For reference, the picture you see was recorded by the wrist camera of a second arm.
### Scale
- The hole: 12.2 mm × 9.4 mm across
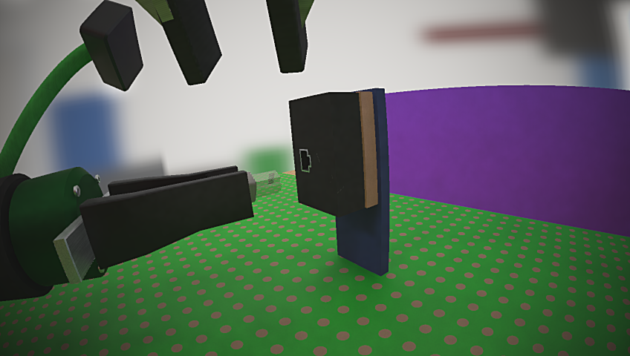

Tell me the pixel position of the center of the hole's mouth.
(304, 160)

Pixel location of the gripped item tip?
(277, 181)

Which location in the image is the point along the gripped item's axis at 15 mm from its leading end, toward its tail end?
(252, 186)

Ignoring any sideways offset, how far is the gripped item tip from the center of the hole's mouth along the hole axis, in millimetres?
19.8 mm

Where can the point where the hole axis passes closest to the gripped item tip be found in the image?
(275, 166)

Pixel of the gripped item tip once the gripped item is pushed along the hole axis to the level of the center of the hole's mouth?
(305, 175)

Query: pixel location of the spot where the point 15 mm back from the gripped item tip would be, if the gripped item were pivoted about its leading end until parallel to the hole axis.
(253, 186)

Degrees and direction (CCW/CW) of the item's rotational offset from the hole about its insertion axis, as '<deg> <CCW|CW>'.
29 CW

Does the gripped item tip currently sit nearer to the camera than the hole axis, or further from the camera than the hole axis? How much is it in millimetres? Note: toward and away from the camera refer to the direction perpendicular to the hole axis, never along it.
further, 2.0 mm

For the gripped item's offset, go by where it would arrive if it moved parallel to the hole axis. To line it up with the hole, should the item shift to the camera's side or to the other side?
the camera's side

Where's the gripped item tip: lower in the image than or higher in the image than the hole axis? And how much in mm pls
lower, 8.7 mm

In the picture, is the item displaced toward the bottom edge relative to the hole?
Yes
